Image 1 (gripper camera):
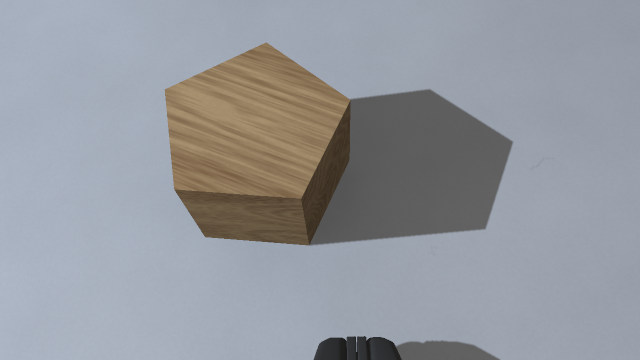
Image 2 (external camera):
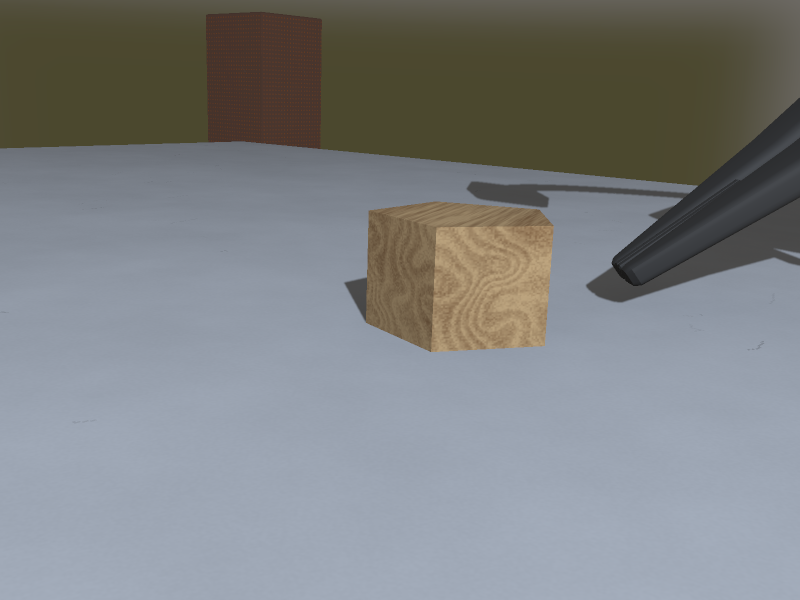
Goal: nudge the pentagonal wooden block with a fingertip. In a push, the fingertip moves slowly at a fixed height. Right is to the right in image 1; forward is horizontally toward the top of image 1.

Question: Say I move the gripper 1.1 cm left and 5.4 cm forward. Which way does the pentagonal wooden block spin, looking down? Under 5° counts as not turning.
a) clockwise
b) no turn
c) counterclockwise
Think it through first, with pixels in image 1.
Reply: The push goes from (356, 346) to (312, 147).
In image 1, it goes mostly up.
The center of mass is at (260, 151). Projected to the push's height, it's at (262, 160).
The push's line passes right of the center of mass.
Pushing up, right of the center of mass, turns it counterclockwise.
Answer: c

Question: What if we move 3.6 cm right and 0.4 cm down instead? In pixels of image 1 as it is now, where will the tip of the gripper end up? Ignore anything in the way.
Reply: (508, 348)

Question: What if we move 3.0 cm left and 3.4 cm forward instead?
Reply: (238, 213)
